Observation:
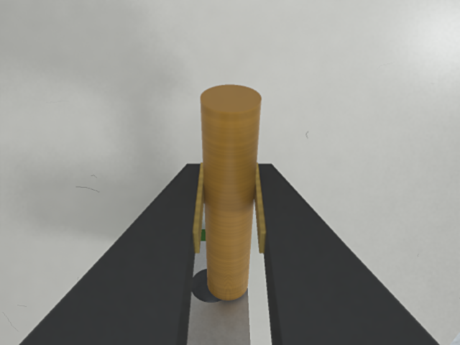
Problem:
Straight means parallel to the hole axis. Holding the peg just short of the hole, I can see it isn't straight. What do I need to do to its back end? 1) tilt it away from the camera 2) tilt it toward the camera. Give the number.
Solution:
1
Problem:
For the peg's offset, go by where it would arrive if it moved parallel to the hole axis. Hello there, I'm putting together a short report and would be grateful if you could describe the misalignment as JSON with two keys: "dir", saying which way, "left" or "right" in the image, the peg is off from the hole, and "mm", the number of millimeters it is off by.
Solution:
{"dir": "right", "mm": 6.1}
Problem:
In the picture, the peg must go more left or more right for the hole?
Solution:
More left
